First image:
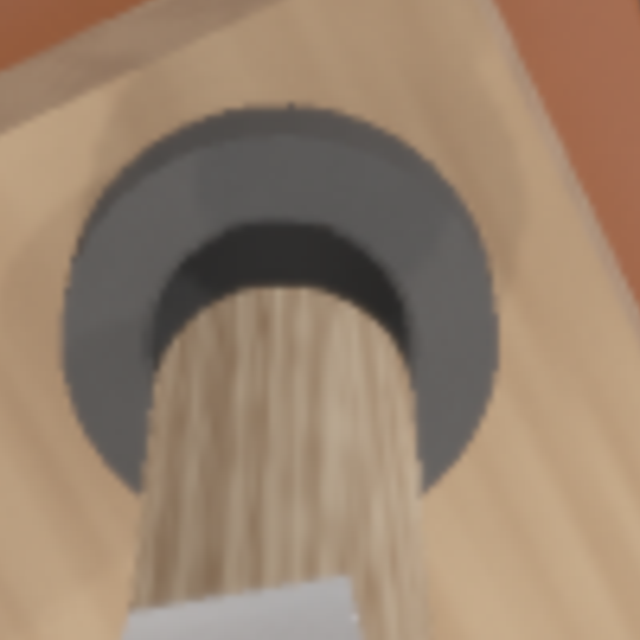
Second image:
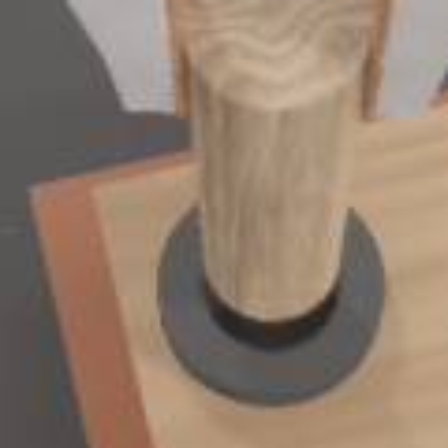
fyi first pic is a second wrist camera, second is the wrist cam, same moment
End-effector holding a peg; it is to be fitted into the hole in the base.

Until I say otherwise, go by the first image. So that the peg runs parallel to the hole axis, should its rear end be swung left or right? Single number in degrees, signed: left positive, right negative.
0

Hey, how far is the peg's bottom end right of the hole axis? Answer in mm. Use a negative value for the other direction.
0

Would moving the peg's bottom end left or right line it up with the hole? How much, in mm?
0 mm
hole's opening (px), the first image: (279, 346)
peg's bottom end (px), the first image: (282, 408)
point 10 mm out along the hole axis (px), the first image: (279, 396)
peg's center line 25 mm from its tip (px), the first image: (280, 553)
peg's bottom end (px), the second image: (271, 256)
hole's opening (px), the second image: (271, 284)
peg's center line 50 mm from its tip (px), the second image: (275, 119)
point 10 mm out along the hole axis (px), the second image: (271, 263)
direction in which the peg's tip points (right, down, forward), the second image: [0.00, 0.22, 0.97]
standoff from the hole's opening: 12 mm
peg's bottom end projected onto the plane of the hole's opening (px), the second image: (271, 282)
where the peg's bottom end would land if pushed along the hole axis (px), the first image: (283, 346)

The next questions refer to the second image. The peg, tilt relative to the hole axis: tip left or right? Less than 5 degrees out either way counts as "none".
none
